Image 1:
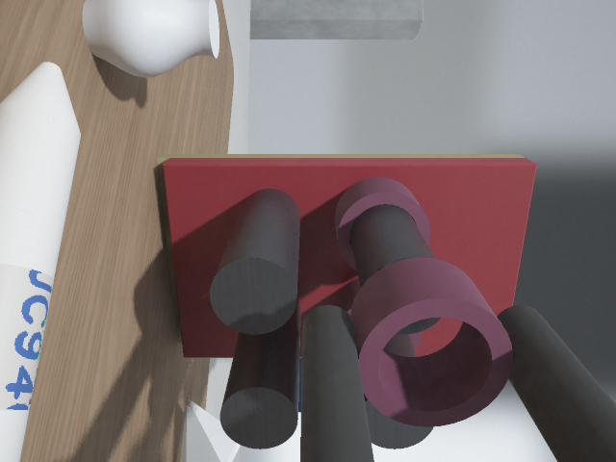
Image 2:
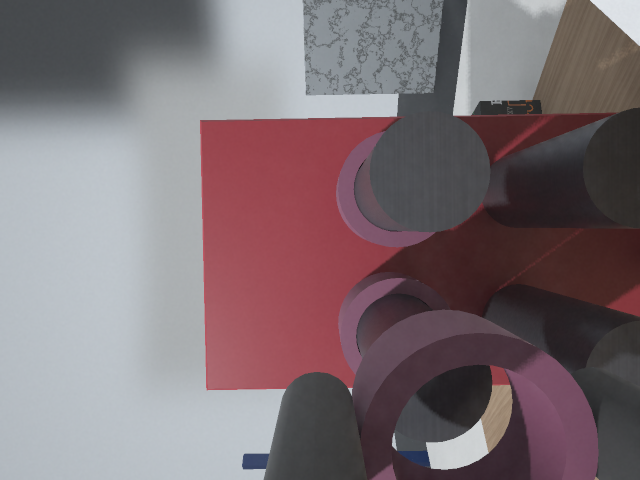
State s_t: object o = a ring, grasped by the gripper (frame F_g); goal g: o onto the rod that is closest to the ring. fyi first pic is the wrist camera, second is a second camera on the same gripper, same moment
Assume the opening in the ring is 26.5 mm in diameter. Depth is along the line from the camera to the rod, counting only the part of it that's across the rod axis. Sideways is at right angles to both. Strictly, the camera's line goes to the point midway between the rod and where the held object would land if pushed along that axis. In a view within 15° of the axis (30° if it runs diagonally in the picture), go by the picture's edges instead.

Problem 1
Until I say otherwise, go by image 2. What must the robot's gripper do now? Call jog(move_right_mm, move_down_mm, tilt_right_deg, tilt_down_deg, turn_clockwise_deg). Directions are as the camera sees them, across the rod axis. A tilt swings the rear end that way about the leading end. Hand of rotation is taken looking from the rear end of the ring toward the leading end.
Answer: jog(0.2, -0.2, 0, 0, 0)
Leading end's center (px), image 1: (415, 316)
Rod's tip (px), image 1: (407, 297)
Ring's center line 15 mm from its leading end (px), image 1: (428, 348)
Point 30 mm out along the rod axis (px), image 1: (430, 358)
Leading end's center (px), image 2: (444, 402)
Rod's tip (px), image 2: (432, 383)
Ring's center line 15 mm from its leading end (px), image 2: (466, 433)
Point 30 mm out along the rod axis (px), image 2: (474, 441)
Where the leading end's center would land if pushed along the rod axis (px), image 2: (431, 384)
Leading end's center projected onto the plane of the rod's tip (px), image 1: (407, 296)
